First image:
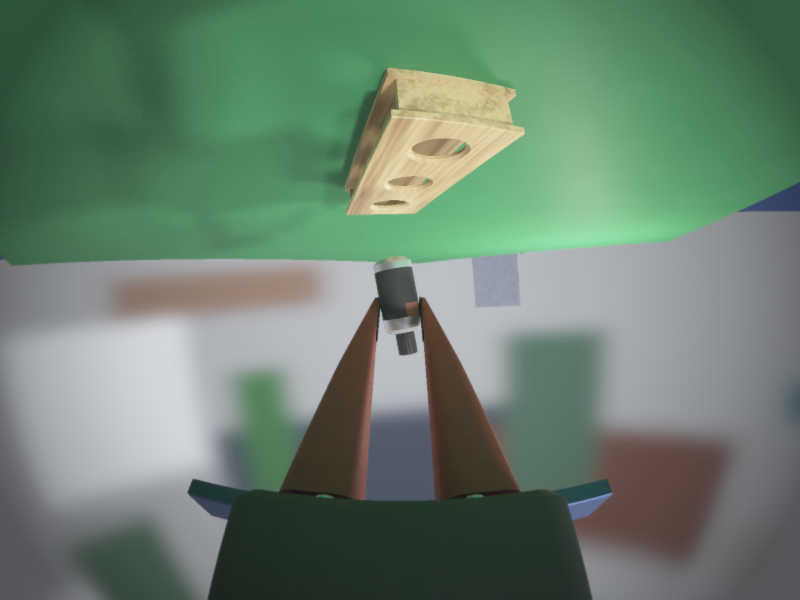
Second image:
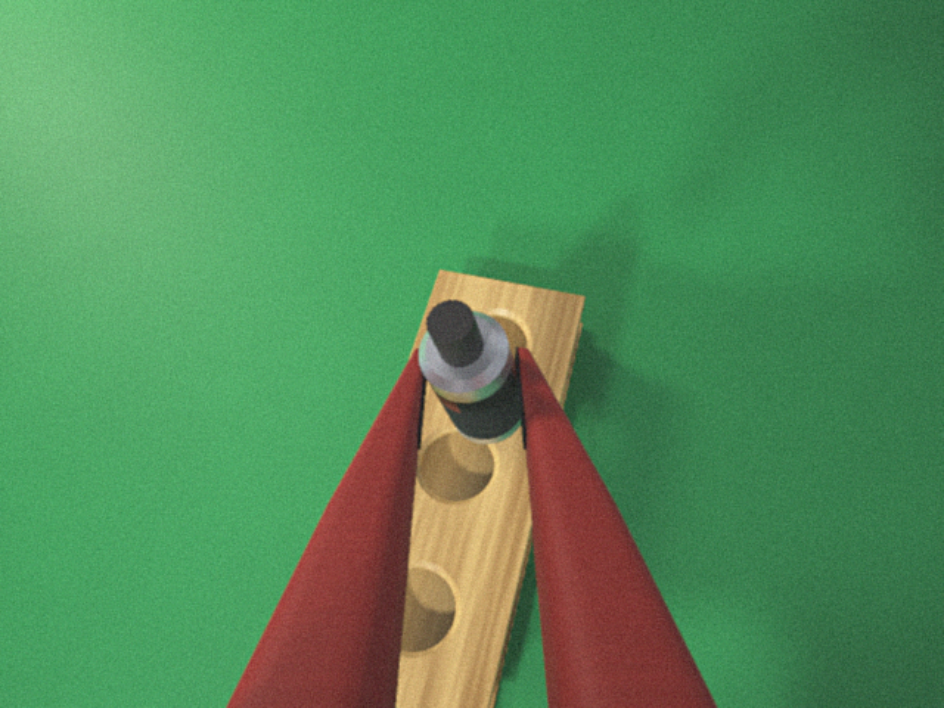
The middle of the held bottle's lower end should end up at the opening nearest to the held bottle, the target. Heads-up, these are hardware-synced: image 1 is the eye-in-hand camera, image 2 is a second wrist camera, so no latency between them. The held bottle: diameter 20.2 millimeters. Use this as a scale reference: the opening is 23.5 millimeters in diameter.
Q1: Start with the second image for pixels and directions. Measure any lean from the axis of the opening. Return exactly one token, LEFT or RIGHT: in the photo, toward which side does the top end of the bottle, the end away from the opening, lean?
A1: LEFT

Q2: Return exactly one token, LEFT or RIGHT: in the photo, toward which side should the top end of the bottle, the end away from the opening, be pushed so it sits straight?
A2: RIGHT

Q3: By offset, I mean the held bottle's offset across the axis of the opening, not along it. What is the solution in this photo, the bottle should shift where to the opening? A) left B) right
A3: A

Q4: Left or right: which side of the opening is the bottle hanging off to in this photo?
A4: right

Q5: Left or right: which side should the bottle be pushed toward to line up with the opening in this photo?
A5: left

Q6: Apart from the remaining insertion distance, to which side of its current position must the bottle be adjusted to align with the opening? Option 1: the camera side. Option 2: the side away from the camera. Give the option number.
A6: 2
